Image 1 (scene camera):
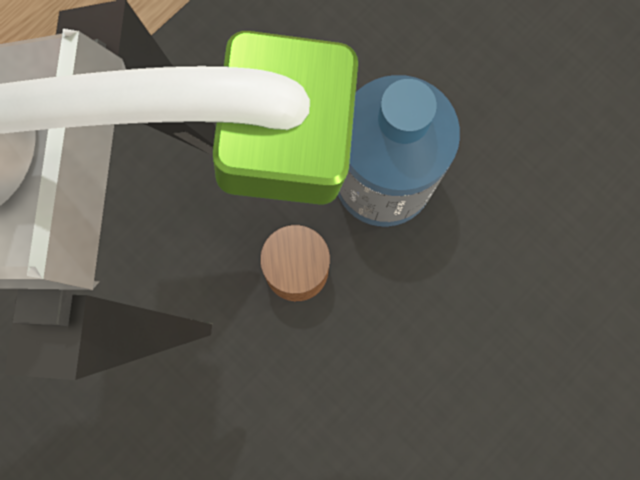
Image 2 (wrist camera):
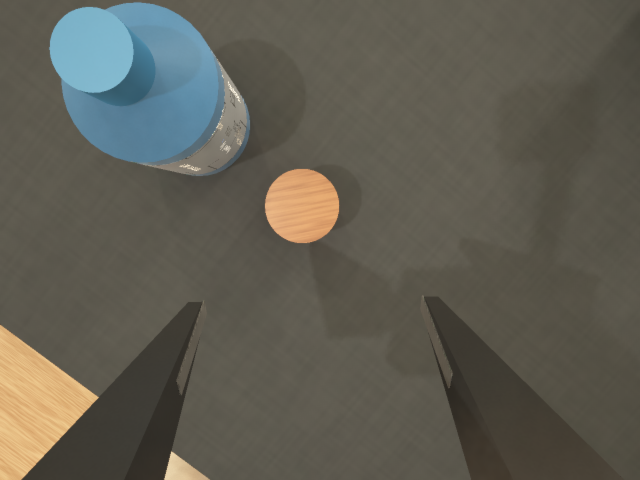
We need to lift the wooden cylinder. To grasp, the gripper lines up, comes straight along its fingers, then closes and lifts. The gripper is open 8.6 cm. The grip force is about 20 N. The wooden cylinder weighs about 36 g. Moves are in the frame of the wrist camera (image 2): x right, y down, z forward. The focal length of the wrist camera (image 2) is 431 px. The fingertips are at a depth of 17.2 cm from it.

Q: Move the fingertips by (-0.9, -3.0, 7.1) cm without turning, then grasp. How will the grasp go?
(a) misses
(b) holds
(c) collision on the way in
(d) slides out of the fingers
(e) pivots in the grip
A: a

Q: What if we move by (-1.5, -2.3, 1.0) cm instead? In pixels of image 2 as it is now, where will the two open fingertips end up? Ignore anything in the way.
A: (177, 249) and (381, 245)

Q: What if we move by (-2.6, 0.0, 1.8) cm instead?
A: (158, 300) and (353, 296)

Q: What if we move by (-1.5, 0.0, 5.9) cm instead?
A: (206, 289) and (367, 286)

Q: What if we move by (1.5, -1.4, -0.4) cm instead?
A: (241, 272) and (461, 268)
